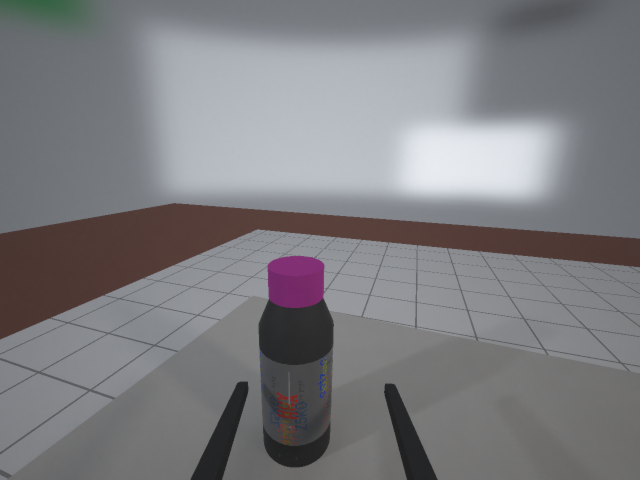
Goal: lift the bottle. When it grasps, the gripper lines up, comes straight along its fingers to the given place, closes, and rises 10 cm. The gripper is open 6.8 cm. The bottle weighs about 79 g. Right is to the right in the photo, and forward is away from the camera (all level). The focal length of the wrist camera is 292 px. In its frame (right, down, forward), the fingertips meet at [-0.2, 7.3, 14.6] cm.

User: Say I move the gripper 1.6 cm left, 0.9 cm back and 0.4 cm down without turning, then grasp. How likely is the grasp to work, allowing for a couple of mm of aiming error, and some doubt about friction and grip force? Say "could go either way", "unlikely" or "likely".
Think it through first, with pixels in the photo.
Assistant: Open fingertips: [210, 406] and [354, 408]
Their height above the table: 4.4 cm
Way in: clear.
Between the pads: nothing. They close 0.5 cm short of it.
Answer: unlikely

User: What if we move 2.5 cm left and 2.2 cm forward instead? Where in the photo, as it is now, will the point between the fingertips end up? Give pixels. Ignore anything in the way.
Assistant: [273, 357]

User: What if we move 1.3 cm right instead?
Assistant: [342, 387]

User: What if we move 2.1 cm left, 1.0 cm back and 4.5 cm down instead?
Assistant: [272, 475]

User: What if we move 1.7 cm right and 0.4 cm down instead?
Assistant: [349, 393]

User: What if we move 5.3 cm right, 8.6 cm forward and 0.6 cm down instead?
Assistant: [385, 312]

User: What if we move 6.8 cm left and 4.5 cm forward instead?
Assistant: [211, 333]

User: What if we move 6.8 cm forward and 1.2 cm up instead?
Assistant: [317, 300]
